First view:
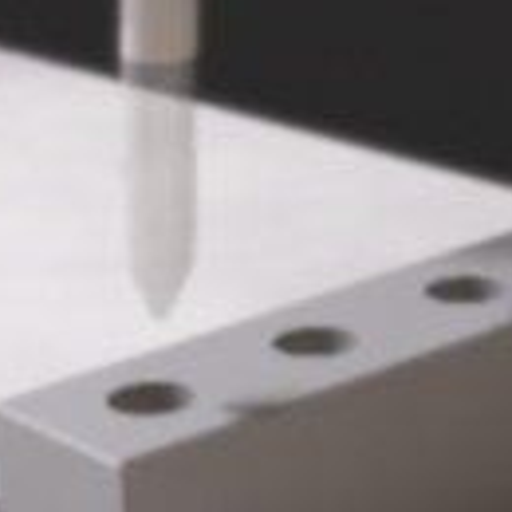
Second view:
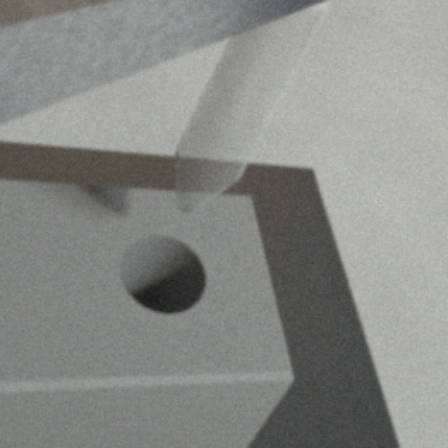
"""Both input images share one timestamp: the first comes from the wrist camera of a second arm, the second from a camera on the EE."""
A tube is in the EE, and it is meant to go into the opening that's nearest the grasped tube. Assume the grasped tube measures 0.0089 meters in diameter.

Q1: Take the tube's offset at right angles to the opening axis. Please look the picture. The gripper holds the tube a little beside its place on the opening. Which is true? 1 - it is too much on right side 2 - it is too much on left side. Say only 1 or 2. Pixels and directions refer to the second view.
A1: 2

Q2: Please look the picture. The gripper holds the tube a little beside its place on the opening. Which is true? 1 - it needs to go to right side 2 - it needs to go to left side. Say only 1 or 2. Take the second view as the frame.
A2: 1

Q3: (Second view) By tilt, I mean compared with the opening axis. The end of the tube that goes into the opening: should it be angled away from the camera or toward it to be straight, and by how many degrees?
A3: Away from the camera, 5°

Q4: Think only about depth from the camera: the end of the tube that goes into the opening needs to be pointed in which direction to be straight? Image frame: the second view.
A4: Away from the camera
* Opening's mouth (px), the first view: (150, 398)
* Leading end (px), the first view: (160, 317)
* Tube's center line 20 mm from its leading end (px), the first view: (159, 170)
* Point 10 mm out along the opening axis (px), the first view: (147, 326)
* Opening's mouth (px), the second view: (163, 273)
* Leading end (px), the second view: (185, 207)
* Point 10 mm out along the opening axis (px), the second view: (191, 223)
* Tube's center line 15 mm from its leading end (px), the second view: (230, 118)
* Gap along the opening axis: 0.011 m
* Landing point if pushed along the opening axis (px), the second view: (154, 263)
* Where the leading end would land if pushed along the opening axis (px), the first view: (164, 398)

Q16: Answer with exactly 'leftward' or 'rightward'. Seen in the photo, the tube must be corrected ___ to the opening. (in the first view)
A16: leftward

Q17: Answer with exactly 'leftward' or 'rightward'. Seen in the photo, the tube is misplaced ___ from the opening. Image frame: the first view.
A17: rightward

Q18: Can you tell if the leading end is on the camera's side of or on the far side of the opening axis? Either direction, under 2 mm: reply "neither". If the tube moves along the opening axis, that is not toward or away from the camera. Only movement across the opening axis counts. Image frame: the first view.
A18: neither

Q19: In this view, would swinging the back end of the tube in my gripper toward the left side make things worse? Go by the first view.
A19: No
